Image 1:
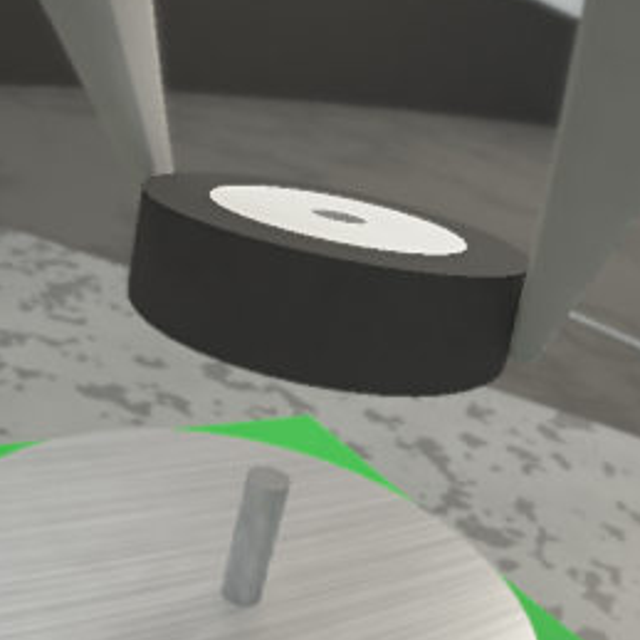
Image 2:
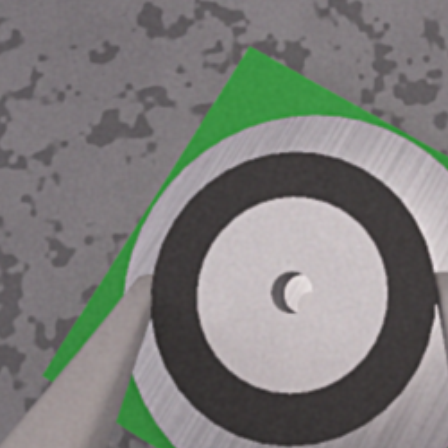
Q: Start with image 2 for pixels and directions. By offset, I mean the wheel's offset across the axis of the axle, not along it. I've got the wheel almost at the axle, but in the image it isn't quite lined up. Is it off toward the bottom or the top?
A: top
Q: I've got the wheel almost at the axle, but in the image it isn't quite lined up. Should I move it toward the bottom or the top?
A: bottom
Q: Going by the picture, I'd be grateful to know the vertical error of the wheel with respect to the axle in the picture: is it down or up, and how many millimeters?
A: Up, 3 mm
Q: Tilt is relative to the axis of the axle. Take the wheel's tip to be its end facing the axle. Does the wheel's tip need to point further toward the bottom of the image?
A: No
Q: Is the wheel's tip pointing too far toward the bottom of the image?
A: Yes
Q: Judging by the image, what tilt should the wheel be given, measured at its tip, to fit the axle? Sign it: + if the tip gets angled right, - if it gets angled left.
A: -3.7°
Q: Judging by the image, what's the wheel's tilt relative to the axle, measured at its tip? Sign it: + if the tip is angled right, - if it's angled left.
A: 3.7°
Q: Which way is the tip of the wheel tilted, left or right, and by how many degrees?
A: Right, 3.7 degrees
